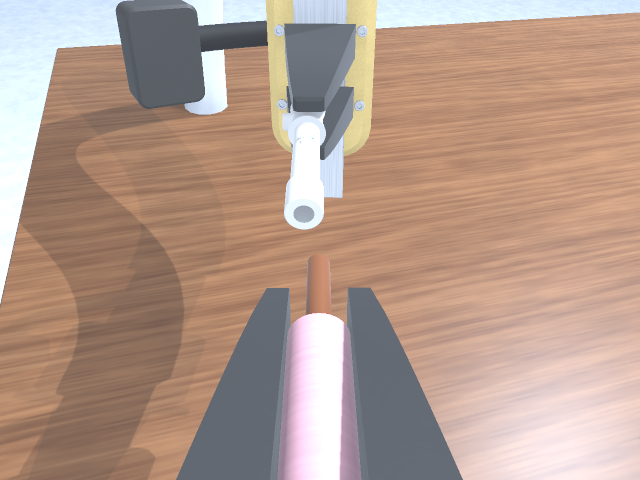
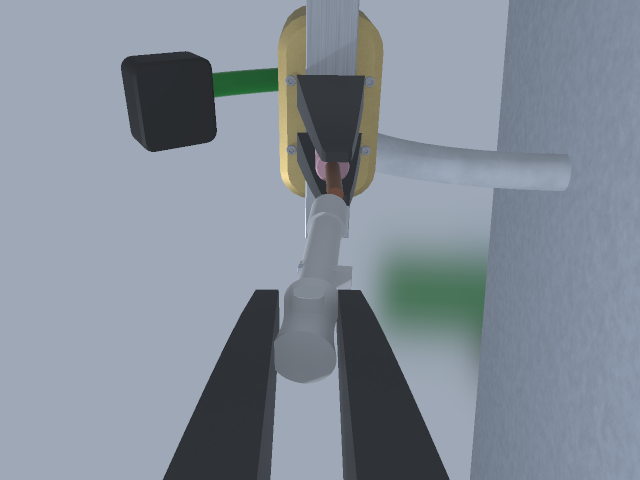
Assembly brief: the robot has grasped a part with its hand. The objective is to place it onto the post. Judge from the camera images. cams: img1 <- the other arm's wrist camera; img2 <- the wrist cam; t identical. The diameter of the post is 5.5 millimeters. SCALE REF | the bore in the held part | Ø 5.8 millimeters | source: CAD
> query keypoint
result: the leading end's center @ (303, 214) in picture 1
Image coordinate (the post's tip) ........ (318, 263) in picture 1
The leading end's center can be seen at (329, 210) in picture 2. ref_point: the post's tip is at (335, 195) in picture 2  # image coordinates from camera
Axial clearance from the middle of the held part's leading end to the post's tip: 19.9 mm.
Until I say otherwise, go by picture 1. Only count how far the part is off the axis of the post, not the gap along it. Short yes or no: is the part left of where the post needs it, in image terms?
Yes
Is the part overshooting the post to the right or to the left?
left
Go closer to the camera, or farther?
Farther.
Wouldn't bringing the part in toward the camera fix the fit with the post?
No
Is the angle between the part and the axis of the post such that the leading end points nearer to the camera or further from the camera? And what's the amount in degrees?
Further, 6°
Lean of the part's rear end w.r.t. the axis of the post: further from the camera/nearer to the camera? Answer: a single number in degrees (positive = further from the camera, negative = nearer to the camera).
-6
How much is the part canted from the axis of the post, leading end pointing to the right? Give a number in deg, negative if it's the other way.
0
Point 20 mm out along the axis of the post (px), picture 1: (318, 222)
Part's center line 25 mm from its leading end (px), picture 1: (305, 167)
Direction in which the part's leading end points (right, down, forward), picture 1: [0.00, 0.62, -0.79]
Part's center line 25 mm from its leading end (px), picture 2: (321, 251)
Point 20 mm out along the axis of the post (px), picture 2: (337, 222)
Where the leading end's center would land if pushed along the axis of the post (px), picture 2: (327, 184)
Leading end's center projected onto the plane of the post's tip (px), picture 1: (302, 254)
